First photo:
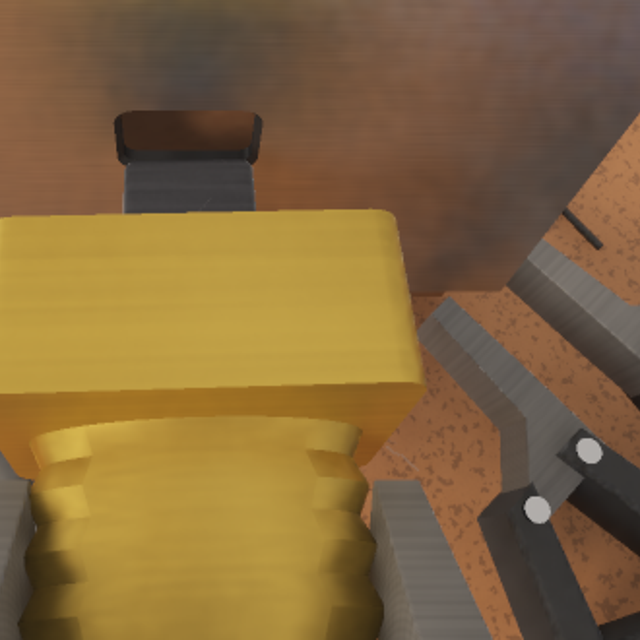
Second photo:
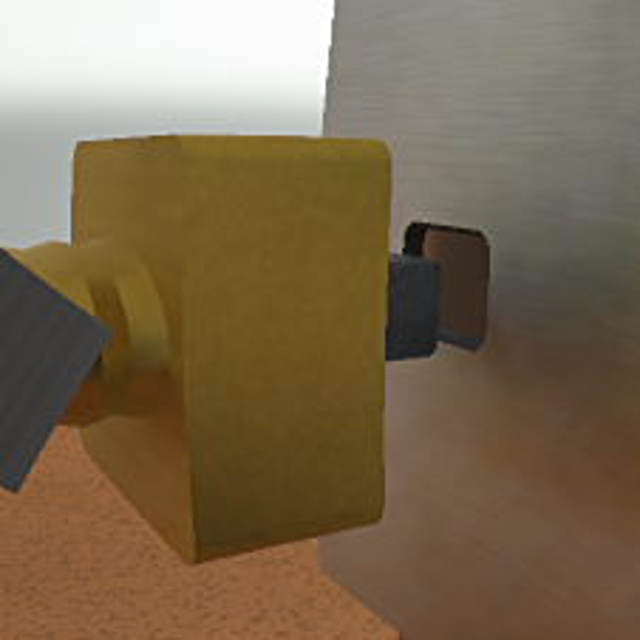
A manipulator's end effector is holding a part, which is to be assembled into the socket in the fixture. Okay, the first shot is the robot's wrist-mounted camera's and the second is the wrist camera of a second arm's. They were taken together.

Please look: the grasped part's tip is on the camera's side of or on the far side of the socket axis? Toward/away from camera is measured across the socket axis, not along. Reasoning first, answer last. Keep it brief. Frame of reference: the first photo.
The first photo: tip at (187, 181), socket at (188, 141)
The second photo: tip at (402, 299), socket at (441, 283)
Let g be the gap along the axis, d the offset away from the first photo's camera, and s the offset to the right in the first photo
s ≈ -0.1 mm
In the first photo it looks 6.1 mm out along the axis: 0.83 g + 0.56 d = 6.1
In the second photo it looks 1.9 mm across the axis (down is positive): 0.99 d + 0.13 s = 1.9
Solving: g = 6.0 mm, d = 1.9 mm
Answer: far side
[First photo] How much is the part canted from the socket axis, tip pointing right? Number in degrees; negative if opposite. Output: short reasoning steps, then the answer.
Tip at (187, 181)
50 mm back along its center line: (200, 529)
If it were straight, that would be at (191, 529)
The difference has a component of 9.2 px right
At about 8.19 px/mm, that's 9.2 / 8.19 = 1.1 mm
Its rear end leans asin(1.1 / 50) = 1° that way, so its tip points left
Answer: -1
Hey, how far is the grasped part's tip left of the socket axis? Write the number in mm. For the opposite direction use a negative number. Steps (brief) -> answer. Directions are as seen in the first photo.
Tip at (187, 181), socket at (188, 141)
Gap along the axis ≈ 6.1 mm
Pushed straight in, it lands at (187, 148)
Its miss has a component of 0.6 px left
Scale that way ≈ 6.39 px/mm
Offset = 0.6 / 6.39 = 0.1 mm
Answer: +0.1
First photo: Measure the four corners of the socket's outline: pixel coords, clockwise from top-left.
(119, 114), (258, 114), (251, 165), (124, 165)
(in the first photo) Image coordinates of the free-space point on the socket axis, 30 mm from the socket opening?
(189, 322)
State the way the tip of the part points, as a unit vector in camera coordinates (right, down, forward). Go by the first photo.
[-0.04, -0.85, 0.53]
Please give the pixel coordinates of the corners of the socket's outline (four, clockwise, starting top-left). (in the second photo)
(407, 226), (487, 239), (481, 347), (402, 323)
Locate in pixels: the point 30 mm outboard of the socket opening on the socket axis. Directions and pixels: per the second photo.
(233, 296)
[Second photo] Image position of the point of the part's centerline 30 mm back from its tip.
(187, 317)
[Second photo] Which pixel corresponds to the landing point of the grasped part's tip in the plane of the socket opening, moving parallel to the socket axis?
(441, 297)
